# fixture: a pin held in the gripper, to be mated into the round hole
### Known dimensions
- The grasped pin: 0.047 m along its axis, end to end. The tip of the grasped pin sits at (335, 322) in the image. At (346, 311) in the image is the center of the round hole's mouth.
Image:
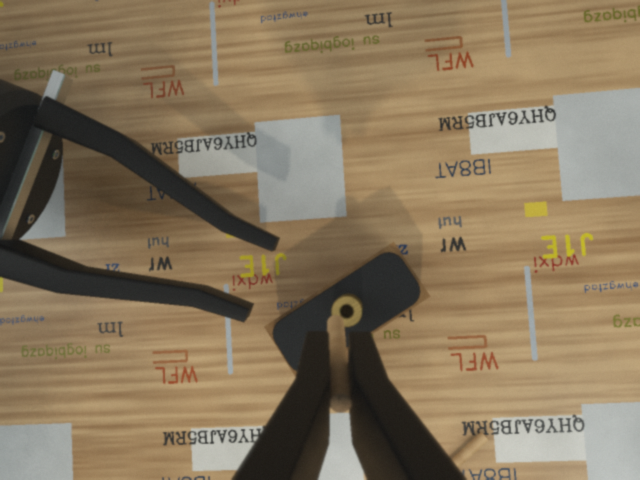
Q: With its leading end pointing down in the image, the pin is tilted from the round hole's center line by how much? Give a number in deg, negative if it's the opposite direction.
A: -19.2

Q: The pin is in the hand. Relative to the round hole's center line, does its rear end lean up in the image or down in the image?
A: Down

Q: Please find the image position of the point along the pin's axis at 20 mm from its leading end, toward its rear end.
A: (337, 351)

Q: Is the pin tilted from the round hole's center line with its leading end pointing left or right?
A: Left

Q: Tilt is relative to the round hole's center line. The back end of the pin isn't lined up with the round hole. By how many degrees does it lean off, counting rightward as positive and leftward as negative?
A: +5.0°

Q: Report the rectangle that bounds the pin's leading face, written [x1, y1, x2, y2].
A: [327, 314, 343, 329]

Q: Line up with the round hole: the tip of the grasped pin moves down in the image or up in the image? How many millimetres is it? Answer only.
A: 0.1 mm down

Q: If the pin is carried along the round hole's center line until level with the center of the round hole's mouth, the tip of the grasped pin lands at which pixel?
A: (342, 311)

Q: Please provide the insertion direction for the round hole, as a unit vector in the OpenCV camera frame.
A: [0.09, 0.06, 0.99]

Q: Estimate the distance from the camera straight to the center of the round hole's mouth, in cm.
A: 22.3 cm

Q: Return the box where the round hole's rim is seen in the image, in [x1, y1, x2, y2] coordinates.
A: [339, 304, 353, 318]

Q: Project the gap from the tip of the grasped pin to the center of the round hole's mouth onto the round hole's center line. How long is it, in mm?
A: Can't tell exactly from nearly end-on: probably 31 to 55 mm. A side view would settle it.
